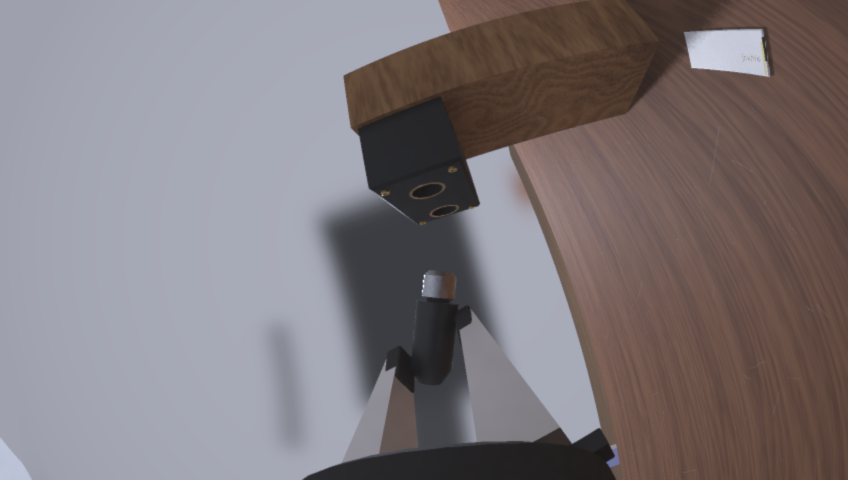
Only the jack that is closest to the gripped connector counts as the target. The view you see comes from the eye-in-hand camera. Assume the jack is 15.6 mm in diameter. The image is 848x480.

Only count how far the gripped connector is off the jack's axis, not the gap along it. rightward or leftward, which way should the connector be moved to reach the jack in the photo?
rightward

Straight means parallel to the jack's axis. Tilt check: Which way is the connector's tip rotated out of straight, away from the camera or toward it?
The tip is rotated 5° toward the camera.

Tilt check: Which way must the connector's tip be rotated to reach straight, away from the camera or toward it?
The tip must be rotated 5° away from the camera.

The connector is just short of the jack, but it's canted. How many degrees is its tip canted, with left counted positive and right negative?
-19°

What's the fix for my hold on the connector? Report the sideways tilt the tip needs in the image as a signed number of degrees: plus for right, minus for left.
-19°
